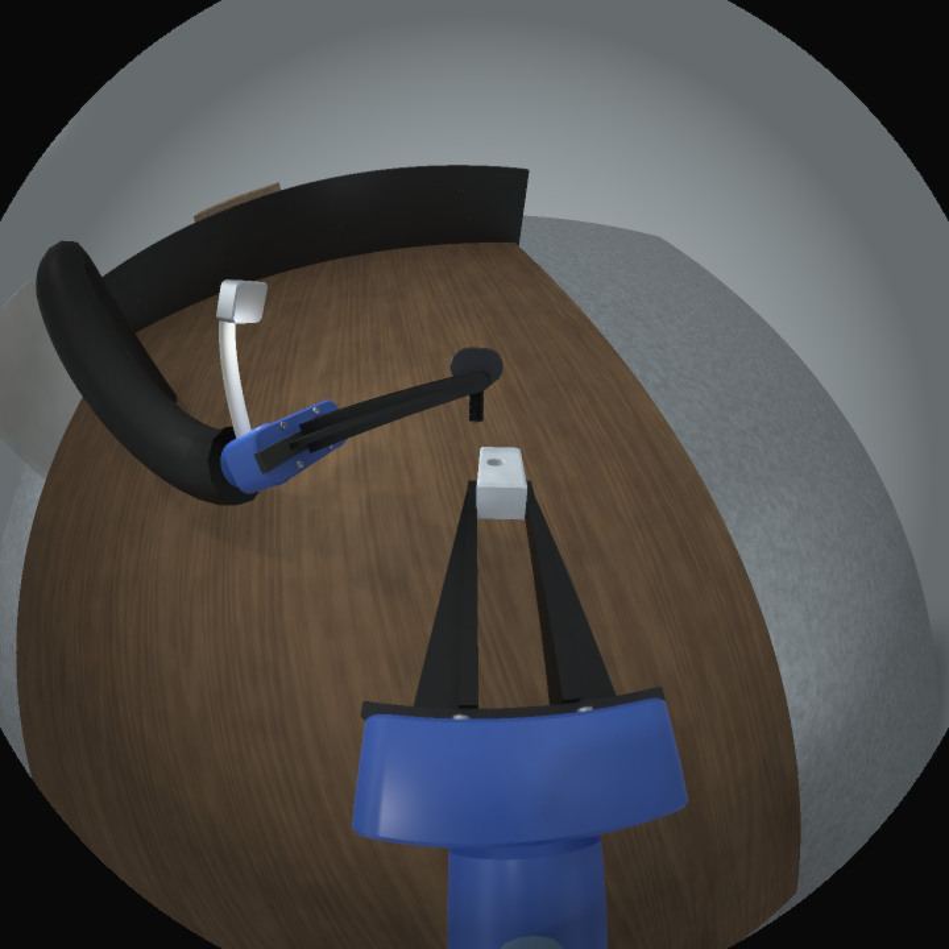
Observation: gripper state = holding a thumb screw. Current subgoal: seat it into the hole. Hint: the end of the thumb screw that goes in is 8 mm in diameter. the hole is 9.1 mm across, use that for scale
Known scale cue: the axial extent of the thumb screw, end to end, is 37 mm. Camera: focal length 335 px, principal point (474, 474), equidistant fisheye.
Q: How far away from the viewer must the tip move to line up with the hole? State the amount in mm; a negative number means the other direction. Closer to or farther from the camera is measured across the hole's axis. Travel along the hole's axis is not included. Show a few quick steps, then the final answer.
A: Tip at (475, 420), hole at (495, 462)
Gap along the axis ≈ 20.0 mm
Pushed straight in, it lands at (475, 455)
Its miss has a component of 5.9 px away from the viewer
Scale that way ≈ 0.78 px/mm
Offset = 5.9 / 0.78 = 7.6 mm
So: -7.6

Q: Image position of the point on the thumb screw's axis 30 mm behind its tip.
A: (476, 362)

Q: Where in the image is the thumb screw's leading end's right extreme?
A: (483, 420)

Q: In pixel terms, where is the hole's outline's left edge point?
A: (486, 461)

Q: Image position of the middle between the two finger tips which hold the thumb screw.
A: (491, 377)

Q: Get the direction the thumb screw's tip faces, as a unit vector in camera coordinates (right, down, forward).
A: [-0.01, 0.90, 0.44]

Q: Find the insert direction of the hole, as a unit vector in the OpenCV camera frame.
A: [-0.01, 0.89, 0.45]

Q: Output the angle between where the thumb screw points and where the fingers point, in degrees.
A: 108°

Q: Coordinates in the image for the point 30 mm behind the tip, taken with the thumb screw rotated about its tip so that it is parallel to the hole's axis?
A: (476, 362)
